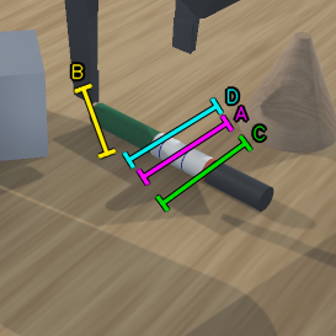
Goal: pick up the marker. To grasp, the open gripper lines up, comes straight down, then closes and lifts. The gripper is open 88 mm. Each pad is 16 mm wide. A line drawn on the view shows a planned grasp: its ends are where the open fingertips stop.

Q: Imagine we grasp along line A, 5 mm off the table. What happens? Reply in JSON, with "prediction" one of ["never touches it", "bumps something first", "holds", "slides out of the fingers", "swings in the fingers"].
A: {"prediction": "holds"}
